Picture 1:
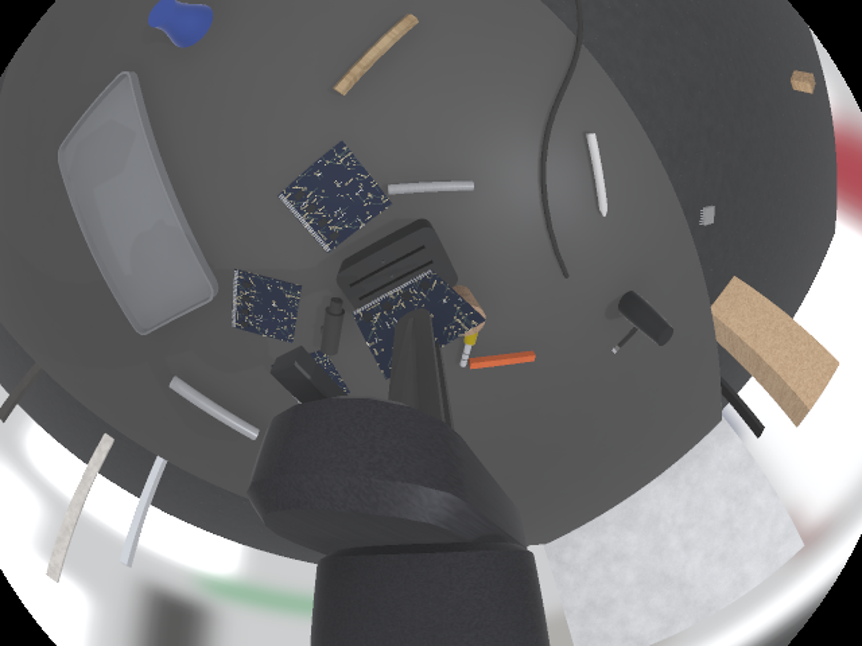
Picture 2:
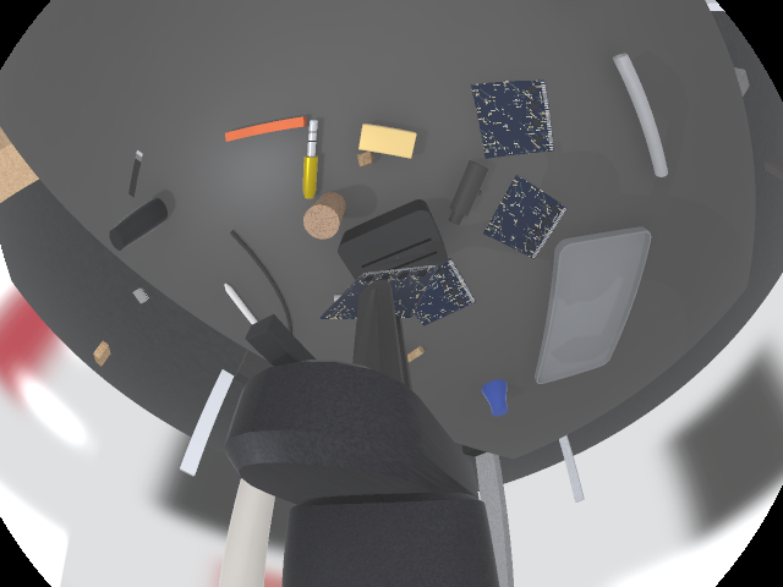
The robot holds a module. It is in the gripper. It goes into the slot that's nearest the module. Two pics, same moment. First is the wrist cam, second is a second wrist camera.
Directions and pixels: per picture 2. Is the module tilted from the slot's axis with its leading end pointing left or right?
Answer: right
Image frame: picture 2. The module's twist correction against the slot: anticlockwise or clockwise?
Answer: The twist correction is anticlockwise.
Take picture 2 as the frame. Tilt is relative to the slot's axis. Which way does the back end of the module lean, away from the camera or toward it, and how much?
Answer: Toward the camera, 5.2 degrees.
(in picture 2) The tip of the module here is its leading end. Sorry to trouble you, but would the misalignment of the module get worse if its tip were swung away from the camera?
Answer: Yes
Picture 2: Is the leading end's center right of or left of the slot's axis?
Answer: right
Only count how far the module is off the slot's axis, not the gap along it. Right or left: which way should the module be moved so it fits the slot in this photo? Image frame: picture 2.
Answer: left
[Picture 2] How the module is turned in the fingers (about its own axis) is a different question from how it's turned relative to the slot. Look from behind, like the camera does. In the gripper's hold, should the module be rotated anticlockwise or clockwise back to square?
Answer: It should be rotated anticlockwise by 6.0 degrees.
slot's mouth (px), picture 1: [394, 280]
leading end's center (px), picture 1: [392, 291]
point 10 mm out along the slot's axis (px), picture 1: [395, 286]
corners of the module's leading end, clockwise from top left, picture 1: [352, 311], [429, 269], [430, 271], [353, 313]
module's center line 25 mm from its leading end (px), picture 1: [406, 310]
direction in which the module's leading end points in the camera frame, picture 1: [-0.44, -0.55, 0.71]
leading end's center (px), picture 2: [398, 269]
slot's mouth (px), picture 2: [395, 253]
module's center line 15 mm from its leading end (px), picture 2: [391, 278]
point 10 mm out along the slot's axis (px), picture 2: [395, 259]
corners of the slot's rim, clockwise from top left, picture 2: [361, 266], [430, 238], [431, 240], [363, 268]
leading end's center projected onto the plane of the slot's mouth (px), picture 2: [398, 256]
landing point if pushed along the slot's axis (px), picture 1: [391, 278]
